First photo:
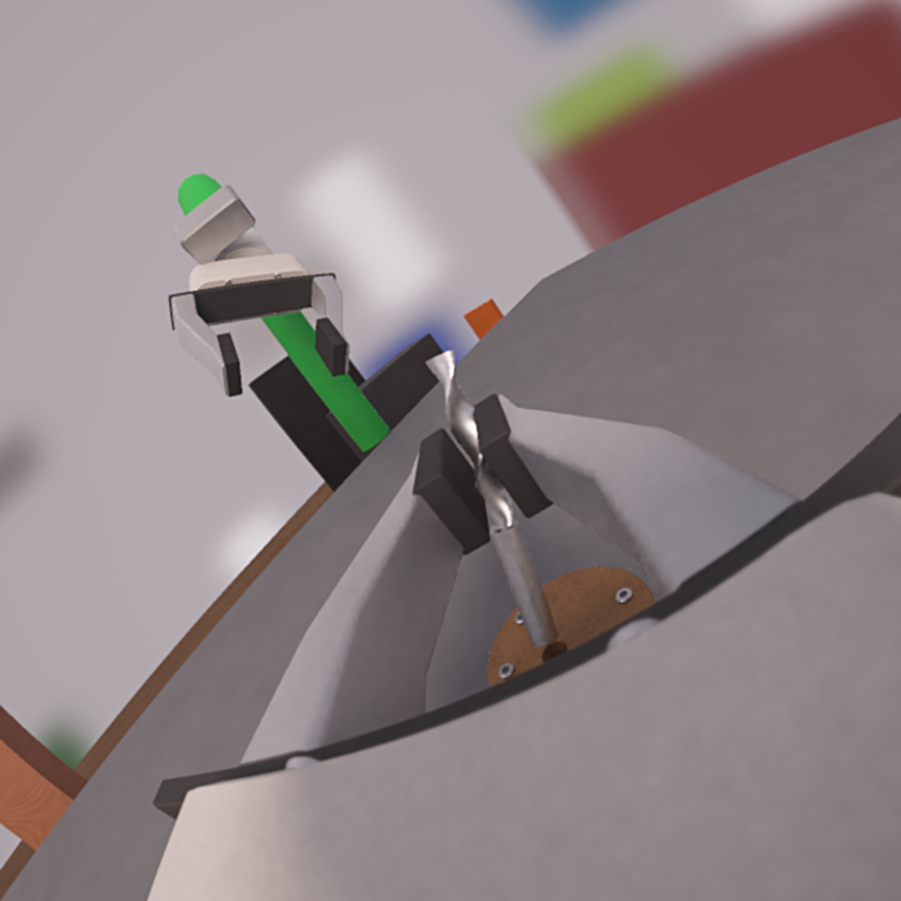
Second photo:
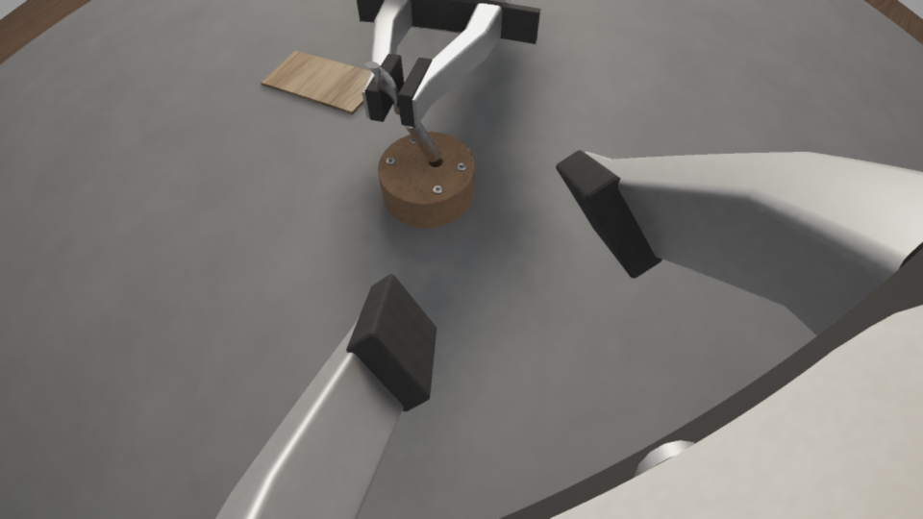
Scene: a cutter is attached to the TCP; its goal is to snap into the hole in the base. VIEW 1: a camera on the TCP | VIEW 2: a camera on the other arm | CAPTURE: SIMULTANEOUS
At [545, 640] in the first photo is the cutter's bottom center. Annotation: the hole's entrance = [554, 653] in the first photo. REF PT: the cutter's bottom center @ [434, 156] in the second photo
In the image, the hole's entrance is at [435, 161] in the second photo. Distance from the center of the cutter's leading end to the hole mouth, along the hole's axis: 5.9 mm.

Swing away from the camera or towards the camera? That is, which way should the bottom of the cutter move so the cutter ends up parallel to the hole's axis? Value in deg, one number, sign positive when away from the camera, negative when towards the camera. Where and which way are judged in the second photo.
-10

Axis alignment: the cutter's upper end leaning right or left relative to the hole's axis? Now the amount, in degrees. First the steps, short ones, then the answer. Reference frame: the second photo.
Bottom at [434, 156]
50 mm back along its center line: [402, 109]
If it were straight, that would be at [430, 92]
The difference has a component of 28.2 px left
At about 1.93 px/mm, that's 28.2 / 1.93 = 14.6 mm
Its upper end leans asin(14.6 / 50) = 17° that way, so its bottom points right
Answer: Left, 17°
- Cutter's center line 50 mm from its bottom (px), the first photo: [489, 487]
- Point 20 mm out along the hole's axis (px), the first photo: [522, 615]
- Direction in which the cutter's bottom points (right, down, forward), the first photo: [0.36, 0.93, 0.08]
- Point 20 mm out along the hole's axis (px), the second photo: [434, 138]
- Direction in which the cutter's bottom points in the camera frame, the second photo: [0.28, 0.32, 0.91]
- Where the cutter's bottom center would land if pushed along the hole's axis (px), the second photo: [434, 163]
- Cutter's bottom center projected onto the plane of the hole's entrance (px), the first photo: [554, 650]
